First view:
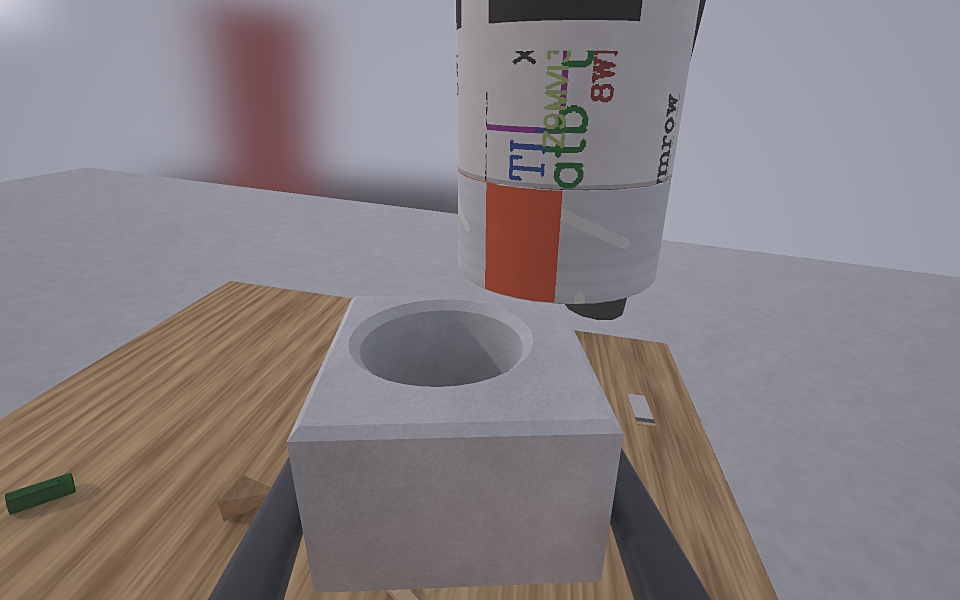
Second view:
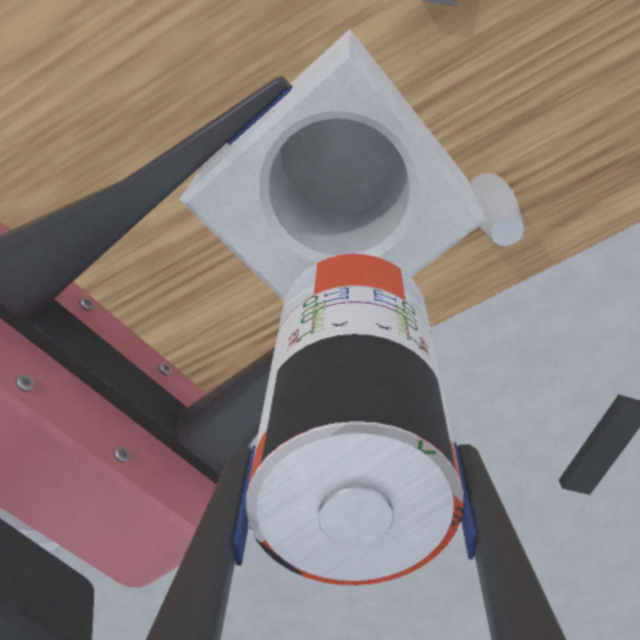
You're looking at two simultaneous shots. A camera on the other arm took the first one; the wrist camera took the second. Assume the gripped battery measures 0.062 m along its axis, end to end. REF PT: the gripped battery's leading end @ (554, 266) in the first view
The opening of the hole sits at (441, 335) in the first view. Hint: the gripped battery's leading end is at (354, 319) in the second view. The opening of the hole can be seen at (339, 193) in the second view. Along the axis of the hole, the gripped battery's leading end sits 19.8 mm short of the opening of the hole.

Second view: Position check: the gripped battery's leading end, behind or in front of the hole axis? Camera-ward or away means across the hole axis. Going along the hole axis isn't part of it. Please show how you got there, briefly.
The second view: tip at (354, 319), hole at (339, 193)
The first view: tip at (554, 266), hole at (441, 335)
Let g be the gap along the axis, d the offset away from the second view's camera, and s the offset to the right in the second view
s ≈ 4.1 mm
In the second view it looks 28.1 mm out along the axis: 0.31 g + 0.95 d - 0.04 s = 28.1
In the first view it looks 11.3 mm out along the axis: 0.88 g - 0.32 d + 0.34 s = 11.3
Solving: g = 19.7 mm, d = 23.3 mm
So: behind

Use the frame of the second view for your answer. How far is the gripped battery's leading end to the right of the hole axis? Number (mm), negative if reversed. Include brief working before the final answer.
Tip at (354, 319), hole at (339, 193)
Gap along the axis ≈ 19.8 mm
Pushed straight in, it lands at (354, 282)
Its miss has a component of 16.6 px to the right
Scale that way ≈ 4.07 px/mm
Offset = 16.6 / 4.07 = 4.1 mm
So: 4.1
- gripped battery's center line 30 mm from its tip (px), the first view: (568, 74)
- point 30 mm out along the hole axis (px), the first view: (438, 191)
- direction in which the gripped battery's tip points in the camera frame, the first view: [-0.01, 0.92, 0.40]
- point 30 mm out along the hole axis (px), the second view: (336, 240)
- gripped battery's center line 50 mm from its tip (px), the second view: (355, 464)
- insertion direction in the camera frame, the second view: [-0.05, -0.49, 0.87]
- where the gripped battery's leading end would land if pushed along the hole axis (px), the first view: (547, 365)

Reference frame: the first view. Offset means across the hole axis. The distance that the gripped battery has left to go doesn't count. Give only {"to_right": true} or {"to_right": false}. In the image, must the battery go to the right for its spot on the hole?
{"to_right": false}

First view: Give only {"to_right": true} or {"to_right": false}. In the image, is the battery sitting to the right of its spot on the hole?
{"to_right": true}
